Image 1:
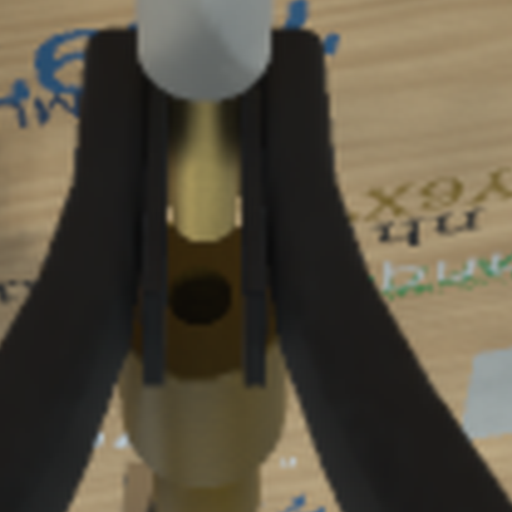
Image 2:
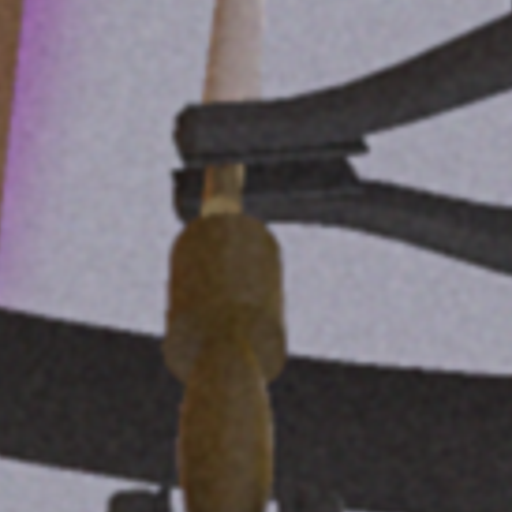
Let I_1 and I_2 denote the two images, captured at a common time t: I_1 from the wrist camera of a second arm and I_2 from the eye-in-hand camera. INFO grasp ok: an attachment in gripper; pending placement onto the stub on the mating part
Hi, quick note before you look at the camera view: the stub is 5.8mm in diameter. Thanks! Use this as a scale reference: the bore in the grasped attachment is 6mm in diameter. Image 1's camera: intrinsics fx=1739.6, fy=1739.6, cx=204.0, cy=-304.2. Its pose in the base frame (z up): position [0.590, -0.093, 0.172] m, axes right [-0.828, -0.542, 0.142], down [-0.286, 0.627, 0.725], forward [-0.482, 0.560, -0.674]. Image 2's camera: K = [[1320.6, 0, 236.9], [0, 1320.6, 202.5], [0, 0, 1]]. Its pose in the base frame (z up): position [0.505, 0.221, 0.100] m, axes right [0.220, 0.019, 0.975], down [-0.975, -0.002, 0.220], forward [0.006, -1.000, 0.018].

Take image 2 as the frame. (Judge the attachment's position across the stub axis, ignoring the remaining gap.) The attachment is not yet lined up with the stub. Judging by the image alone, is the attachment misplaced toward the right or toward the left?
Toward the right

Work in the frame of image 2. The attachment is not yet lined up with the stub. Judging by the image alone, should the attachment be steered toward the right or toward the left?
Toward the left

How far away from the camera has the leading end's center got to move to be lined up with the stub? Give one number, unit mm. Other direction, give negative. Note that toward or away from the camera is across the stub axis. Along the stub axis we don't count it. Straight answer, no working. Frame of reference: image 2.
0.4

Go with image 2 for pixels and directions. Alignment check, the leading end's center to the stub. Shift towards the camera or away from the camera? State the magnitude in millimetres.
away, 0.4 mm
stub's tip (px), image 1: [204, 211]
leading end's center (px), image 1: [199, 295]
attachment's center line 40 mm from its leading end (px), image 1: [207, 496]
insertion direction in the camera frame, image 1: [0.00, -0.73, -0.69]
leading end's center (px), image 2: [225, 258]
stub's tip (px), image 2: [221, 212]
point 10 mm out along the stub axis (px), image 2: [217, 250]
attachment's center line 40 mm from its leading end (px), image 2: [225, 456]
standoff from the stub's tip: 12.5 mm
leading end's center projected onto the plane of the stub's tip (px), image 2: [229, 211]
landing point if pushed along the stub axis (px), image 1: [199, 224]

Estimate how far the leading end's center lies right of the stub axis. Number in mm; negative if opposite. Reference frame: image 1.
-0.4
